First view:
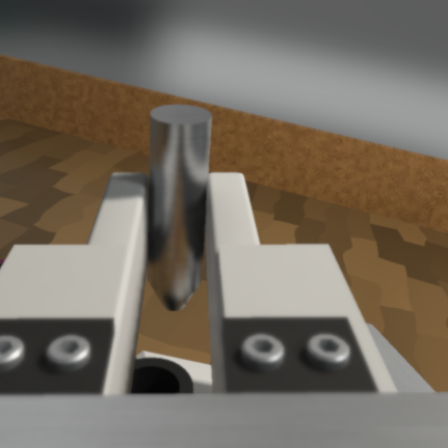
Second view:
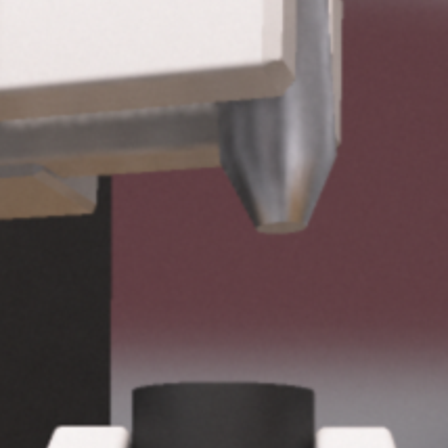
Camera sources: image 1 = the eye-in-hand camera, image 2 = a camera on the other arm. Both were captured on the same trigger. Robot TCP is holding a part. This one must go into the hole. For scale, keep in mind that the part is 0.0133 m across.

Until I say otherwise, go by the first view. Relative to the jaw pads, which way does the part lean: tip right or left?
left
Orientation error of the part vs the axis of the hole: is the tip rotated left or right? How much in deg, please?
left, 1.4 degrees
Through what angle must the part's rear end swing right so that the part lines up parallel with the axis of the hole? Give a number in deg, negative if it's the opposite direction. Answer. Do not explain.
-1.4
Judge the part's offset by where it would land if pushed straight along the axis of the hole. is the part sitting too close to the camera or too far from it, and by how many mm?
too far from the camera, 8.3 mm
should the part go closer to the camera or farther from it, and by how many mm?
closer to the camera, 8.3 mm
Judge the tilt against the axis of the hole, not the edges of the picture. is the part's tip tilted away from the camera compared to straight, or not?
yes
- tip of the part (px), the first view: (173, 303)
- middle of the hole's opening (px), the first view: (149, 387)
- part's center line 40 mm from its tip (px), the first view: (179, 153)
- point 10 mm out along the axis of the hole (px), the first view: (148, 353)
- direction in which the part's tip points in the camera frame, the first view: [-0.05, 0.93, 0.36]
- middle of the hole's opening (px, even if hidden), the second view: (223, 391)
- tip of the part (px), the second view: (281, 227)
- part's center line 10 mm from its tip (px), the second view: (277, 141)
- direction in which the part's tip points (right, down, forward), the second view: [0.04, 0.99, -0.11]
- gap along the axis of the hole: 17.8 mm
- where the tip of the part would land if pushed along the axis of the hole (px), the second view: (281, 384)
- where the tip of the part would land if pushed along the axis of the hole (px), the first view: (173, 363)
